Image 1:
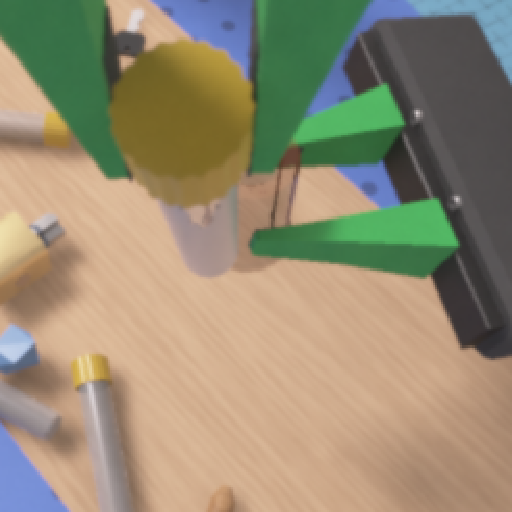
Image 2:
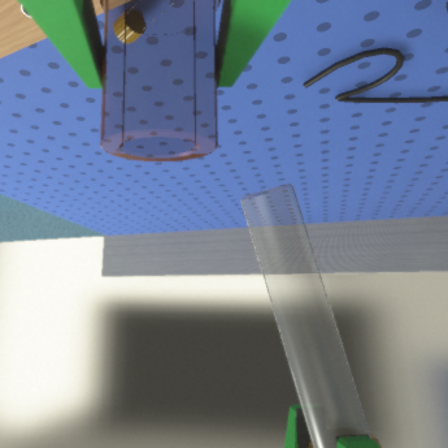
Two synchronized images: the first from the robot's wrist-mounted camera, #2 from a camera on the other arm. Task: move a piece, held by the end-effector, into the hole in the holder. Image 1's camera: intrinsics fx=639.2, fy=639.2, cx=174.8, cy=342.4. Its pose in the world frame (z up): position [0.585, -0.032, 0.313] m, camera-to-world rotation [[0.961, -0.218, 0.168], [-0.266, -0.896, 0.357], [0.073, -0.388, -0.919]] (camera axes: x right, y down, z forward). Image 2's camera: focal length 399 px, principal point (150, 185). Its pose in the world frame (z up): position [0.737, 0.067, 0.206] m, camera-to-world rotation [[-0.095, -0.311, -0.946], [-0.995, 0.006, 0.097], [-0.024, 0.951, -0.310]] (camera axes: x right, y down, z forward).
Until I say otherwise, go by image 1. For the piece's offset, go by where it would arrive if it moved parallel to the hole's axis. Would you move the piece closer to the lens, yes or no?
No
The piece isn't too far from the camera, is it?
No, it isn't.
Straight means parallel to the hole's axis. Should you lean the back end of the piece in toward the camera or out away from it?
away
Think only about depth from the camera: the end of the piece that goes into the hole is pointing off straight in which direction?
Away from the camera
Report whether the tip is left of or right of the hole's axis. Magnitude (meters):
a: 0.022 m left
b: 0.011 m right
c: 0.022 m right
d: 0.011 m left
d
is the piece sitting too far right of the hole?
no
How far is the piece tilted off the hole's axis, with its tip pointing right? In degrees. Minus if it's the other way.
+1
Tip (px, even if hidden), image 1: (209, 249)
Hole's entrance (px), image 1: (251, 157)
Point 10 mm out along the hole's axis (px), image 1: (253, 134)
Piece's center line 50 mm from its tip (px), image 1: (197, 191)
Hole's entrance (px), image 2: (159, 148)
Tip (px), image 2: (265, 189)
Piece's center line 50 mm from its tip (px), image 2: (319, 367)
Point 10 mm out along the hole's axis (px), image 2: (158, 189)
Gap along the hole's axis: 0.007 m
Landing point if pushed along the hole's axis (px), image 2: (264, 166)
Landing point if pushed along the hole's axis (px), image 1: (209, 262)
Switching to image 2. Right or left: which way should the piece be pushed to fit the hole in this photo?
It should be pushed to the left.
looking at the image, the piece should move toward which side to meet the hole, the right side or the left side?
the left side
